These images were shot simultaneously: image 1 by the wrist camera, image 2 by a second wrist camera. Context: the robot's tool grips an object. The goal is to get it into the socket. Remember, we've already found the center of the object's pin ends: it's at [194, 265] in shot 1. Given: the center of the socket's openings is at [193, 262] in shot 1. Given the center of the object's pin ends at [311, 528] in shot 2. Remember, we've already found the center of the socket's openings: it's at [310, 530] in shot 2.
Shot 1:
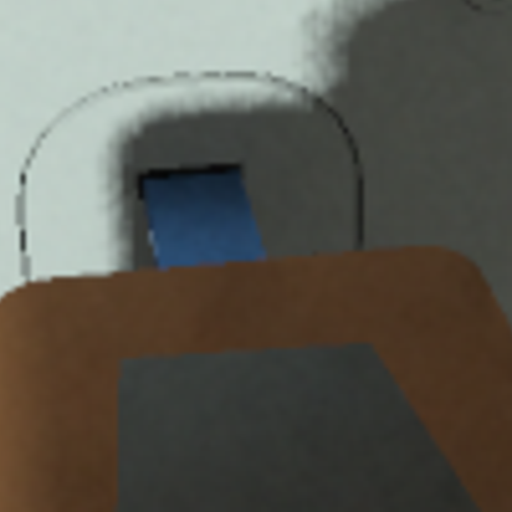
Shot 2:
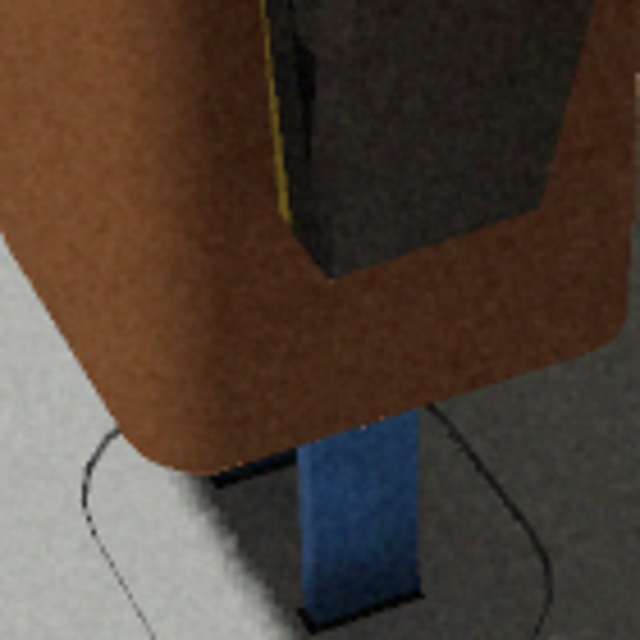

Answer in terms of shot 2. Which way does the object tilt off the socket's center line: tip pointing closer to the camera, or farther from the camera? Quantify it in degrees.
0 degrees

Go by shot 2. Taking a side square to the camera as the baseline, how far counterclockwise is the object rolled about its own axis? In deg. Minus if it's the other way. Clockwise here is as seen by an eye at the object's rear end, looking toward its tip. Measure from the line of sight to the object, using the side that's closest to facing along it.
24
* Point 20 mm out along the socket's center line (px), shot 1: [238, 462]
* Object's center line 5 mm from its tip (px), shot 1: [204, 308]
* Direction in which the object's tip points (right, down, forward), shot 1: [-0.04, -0.43, 0.90]
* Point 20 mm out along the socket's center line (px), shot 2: [300, 253]
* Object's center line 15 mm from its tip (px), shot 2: [305, 324]
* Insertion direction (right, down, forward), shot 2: [0.08, 0.83, 0.55]
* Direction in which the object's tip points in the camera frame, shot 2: [0.08, 0.83, 0.55]
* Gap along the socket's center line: 0.2 mm
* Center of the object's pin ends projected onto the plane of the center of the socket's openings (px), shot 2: [312, 530]
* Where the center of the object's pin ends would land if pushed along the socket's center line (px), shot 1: [194, 263]

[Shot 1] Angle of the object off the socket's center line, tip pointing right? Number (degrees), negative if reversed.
0
